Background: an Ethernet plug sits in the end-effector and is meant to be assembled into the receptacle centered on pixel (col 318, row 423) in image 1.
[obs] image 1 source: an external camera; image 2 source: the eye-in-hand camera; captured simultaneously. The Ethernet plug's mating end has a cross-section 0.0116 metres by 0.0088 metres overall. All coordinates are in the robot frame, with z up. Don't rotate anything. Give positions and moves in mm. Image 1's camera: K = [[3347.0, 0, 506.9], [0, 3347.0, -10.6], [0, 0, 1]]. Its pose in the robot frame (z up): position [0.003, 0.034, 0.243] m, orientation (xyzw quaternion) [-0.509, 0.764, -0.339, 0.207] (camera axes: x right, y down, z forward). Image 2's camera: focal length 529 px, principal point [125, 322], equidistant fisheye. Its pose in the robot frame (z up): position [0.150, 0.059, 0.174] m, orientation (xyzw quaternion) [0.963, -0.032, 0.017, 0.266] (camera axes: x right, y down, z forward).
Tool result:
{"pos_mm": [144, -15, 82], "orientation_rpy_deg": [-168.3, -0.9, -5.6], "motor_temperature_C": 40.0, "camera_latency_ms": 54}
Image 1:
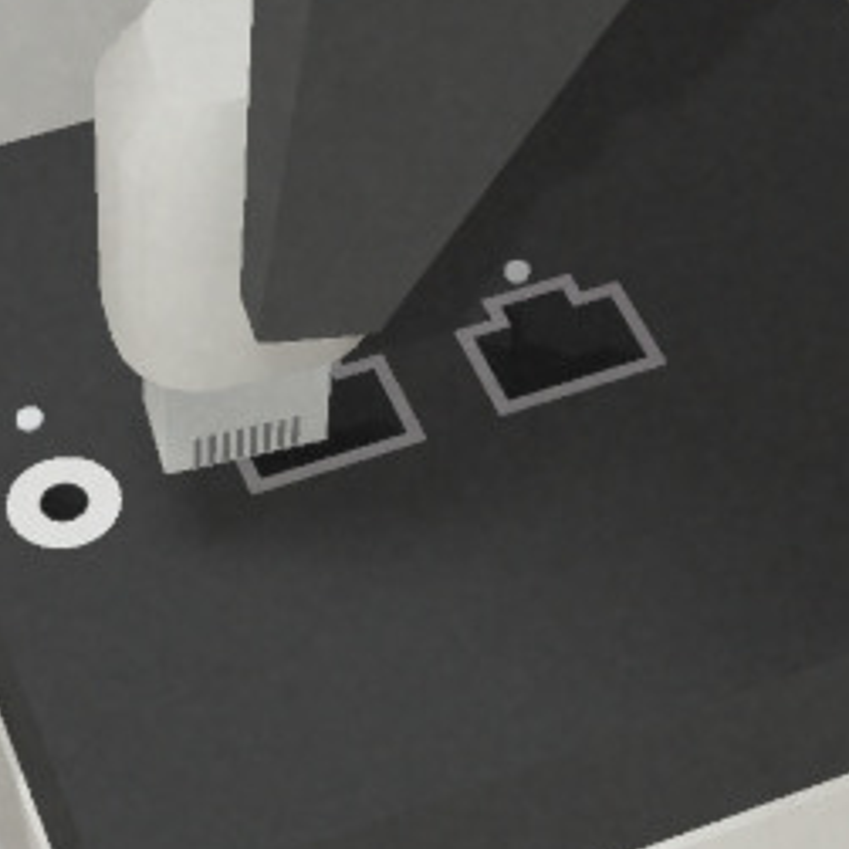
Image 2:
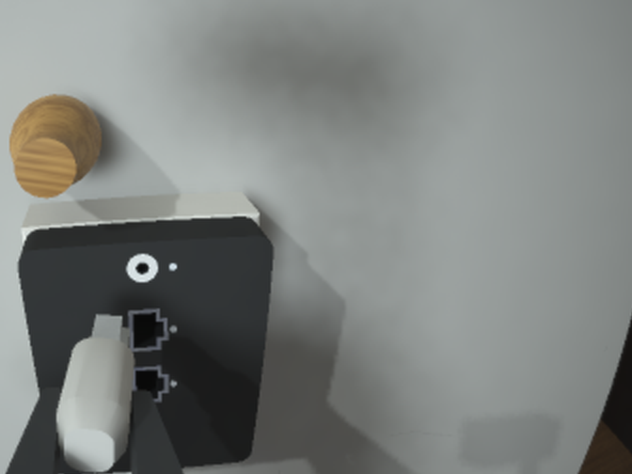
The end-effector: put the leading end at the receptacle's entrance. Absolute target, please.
[154, -25, 65]
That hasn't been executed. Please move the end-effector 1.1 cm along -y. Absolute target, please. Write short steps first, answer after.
Now at [144, -15, 82]
Move by [0, -11, 0]
x: 144 + 0 = 144
y: -15 - 11 = -26
z: 82 + 0 = 82
Final answer: [144, -26, 82]
